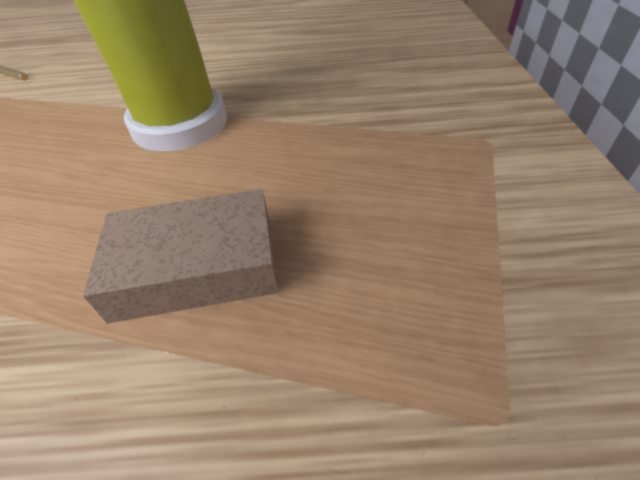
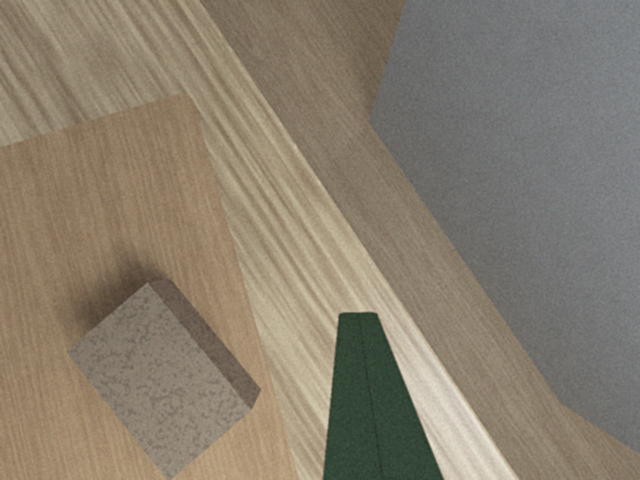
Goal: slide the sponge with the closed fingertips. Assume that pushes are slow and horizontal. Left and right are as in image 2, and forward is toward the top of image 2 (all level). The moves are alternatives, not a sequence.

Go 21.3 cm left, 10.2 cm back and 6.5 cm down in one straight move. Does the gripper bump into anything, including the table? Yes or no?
No

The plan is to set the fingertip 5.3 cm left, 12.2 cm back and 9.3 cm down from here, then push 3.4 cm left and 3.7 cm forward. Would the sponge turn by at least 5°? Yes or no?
No

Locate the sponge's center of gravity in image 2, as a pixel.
(169, 371)

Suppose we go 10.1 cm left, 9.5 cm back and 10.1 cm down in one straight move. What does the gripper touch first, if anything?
The sponge

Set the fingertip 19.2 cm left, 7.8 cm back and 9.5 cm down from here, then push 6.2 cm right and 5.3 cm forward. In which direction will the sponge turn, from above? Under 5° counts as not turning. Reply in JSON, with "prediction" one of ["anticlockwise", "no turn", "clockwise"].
{"prediction": "clockwise"}

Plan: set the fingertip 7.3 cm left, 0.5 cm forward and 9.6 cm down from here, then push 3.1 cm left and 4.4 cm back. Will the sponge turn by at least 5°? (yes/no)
no

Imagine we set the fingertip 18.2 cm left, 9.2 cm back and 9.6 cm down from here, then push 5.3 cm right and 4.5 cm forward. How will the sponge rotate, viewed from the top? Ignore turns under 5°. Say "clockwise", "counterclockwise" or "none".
clockwise

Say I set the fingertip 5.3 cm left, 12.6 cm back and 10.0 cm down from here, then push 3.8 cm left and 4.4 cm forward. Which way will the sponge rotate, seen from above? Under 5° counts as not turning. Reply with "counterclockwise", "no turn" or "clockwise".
no turn

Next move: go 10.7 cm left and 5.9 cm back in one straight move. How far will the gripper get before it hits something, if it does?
All the way

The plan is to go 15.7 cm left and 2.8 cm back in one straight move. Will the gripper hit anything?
No
